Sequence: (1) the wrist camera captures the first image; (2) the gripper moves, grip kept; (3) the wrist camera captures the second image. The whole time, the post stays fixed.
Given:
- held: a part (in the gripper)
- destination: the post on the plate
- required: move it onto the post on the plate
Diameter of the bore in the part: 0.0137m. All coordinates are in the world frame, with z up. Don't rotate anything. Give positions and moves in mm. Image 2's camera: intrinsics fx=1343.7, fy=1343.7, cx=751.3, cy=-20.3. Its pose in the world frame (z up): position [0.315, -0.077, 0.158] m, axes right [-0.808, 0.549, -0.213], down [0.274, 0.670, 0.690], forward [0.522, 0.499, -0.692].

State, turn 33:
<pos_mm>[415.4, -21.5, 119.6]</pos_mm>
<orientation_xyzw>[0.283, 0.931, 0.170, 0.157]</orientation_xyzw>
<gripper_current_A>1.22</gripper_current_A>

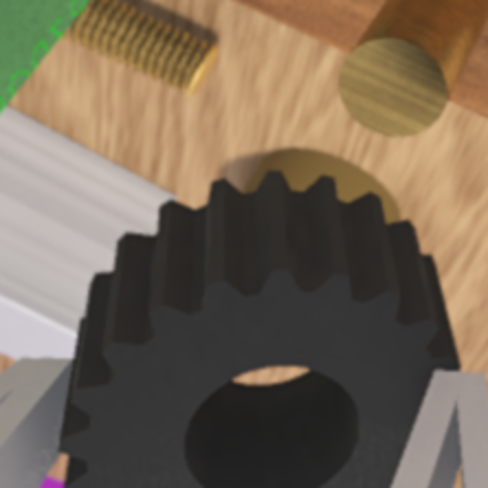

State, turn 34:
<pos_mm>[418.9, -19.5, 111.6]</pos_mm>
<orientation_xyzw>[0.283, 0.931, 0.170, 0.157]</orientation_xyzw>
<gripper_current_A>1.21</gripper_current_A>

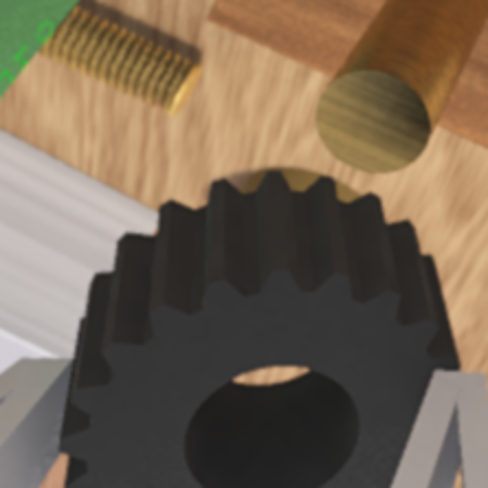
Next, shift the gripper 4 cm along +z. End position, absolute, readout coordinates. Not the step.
[418.9, -19.5, 151.6]
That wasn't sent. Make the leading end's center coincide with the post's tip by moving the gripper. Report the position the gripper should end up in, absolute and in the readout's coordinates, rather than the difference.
[426.1, -15.8, 82.2]
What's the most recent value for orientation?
[0.283, 0.931, 0.170, 0.157]
